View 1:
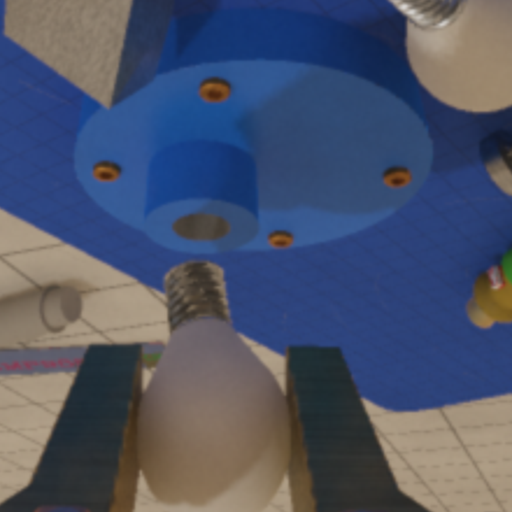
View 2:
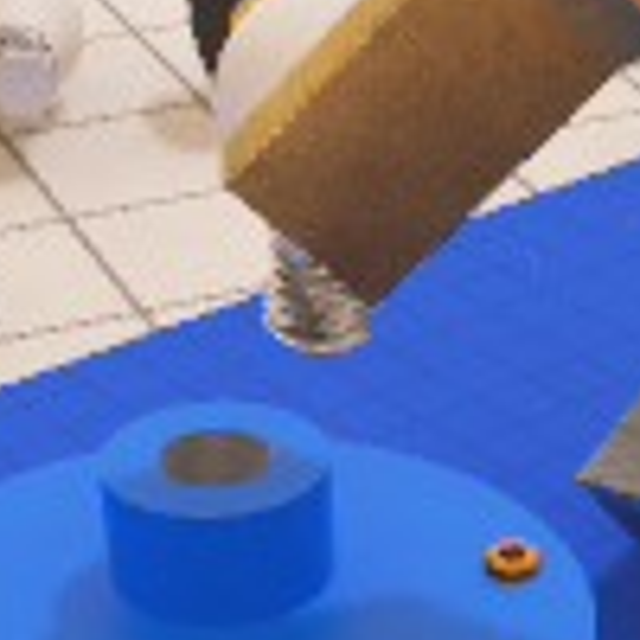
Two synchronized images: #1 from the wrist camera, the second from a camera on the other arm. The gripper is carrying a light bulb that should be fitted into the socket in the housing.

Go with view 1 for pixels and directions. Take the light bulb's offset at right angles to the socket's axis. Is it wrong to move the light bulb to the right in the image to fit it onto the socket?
No
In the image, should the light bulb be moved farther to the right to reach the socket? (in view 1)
Yes
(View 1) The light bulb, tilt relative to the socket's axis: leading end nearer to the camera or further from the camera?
further
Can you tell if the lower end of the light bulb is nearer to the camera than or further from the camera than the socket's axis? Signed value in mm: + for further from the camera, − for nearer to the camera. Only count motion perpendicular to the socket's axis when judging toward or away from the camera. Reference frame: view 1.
-12
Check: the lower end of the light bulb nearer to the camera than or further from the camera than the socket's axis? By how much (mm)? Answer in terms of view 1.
nearer, 12 mm
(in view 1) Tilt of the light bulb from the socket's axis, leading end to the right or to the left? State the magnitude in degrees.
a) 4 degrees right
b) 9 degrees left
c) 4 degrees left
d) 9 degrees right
b
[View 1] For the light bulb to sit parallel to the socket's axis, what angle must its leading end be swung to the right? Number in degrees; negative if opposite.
9
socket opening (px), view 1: (201, 227)
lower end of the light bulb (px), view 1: (193, 275)
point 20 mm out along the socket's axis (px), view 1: (199, 323)
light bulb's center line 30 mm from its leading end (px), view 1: (216, 449)
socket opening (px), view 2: (214, 457)
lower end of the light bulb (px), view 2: (316, 323)
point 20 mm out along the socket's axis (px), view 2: (201, 294)
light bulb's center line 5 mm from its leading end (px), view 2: (320, 285)
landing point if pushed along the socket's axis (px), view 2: (323, 448)
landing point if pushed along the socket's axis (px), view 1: (195, 200)
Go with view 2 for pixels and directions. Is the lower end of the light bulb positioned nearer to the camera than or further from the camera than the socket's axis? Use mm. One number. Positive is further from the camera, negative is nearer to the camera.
1
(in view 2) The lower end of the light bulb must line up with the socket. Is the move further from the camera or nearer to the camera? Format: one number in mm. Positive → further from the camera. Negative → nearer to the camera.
-1
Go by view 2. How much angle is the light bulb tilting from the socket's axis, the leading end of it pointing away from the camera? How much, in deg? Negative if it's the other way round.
9
